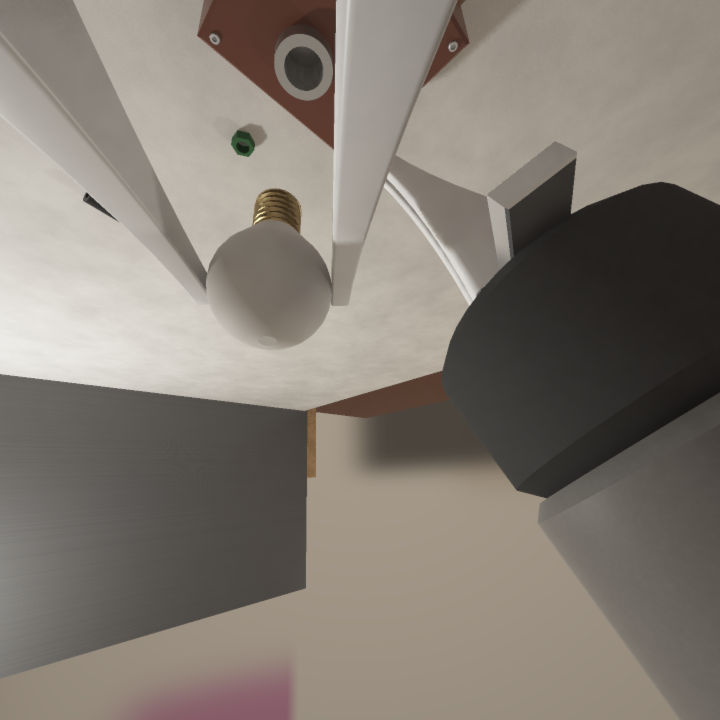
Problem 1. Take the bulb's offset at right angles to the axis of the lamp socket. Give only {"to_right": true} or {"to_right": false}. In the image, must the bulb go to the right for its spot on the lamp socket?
{"to_right": true}
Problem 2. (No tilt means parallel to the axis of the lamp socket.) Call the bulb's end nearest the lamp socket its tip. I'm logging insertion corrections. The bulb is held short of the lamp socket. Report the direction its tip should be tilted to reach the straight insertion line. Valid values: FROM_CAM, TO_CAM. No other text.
TO_CAM
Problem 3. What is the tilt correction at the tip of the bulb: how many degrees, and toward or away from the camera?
9° toward the camera
